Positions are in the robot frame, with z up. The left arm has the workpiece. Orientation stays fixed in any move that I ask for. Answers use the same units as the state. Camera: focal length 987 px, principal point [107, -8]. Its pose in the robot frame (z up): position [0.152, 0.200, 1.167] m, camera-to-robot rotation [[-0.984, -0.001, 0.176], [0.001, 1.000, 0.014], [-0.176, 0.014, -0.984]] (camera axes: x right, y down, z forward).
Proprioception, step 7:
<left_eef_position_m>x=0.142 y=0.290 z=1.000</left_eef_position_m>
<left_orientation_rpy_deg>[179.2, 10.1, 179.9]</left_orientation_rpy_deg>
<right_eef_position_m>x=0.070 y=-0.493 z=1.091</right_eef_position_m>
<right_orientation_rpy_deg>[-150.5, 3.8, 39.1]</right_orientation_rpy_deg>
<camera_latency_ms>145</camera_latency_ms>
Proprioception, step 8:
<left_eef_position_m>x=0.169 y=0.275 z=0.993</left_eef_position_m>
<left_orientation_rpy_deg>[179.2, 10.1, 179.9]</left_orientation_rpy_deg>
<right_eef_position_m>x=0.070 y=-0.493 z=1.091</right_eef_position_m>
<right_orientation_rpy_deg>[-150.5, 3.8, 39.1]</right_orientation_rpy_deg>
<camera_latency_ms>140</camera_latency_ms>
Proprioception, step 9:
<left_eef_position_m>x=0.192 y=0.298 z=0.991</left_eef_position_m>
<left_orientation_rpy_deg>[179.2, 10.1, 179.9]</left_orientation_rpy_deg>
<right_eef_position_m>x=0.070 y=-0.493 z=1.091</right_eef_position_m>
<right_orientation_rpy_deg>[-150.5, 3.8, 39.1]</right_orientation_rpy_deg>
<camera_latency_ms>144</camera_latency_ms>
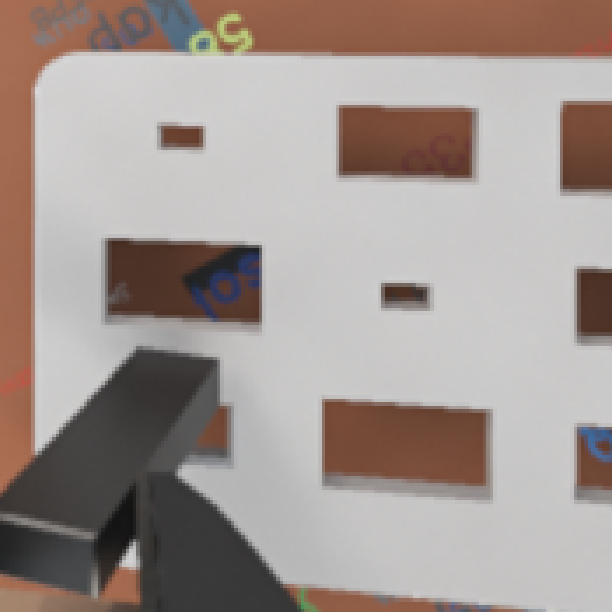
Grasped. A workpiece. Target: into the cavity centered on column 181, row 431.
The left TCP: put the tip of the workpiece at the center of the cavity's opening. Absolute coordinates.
x=0.192 y=0.314 z=0.988
